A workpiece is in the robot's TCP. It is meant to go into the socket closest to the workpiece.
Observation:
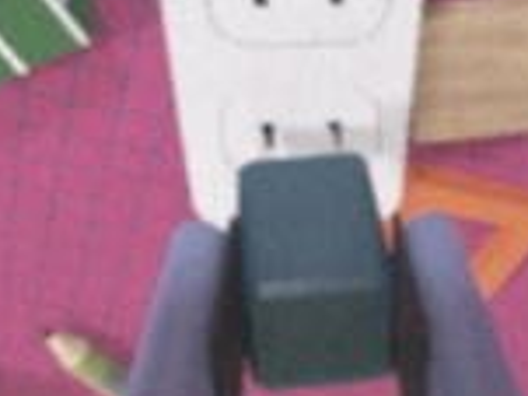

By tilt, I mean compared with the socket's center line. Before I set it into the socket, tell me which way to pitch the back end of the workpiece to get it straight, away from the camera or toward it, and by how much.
Away from the camera by 13°
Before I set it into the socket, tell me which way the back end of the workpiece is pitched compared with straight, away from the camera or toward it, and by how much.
Toward the camera by 13°
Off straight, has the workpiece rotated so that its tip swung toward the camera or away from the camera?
Away from the camera
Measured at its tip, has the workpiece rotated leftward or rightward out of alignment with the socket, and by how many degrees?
Leftward, 4°
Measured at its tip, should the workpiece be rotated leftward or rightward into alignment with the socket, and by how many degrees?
Rightward, 4°
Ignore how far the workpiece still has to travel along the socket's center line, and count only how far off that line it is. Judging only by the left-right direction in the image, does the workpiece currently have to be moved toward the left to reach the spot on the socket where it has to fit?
No
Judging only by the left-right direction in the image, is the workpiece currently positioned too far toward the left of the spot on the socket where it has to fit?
Yes
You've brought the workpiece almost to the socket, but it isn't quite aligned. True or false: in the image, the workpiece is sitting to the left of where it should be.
True
